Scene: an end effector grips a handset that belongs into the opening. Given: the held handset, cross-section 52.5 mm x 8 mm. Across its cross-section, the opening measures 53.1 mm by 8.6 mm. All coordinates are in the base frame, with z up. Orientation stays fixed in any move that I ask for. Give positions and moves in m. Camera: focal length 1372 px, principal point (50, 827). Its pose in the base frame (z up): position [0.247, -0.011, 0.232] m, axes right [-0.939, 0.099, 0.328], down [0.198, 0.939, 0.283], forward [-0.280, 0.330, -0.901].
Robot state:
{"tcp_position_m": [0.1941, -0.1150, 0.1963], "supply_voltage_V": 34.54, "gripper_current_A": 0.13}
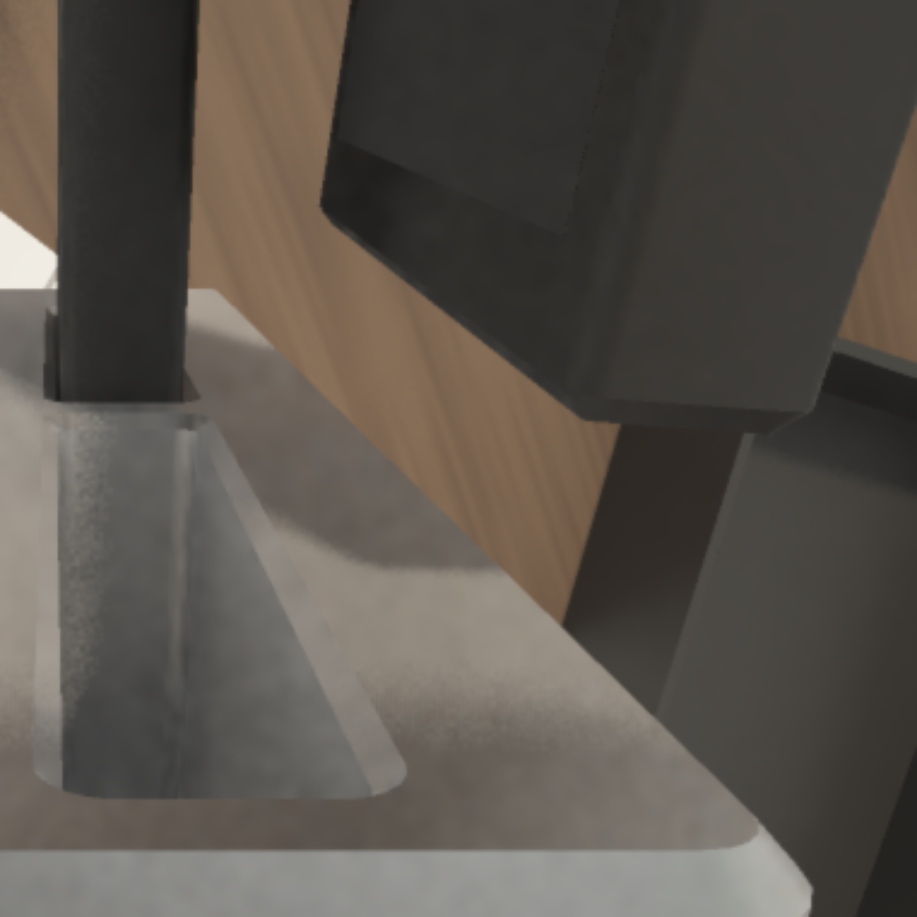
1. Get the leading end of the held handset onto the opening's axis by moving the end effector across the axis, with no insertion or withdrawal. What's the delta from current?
[0.0184, -0.0002, 0.0044]
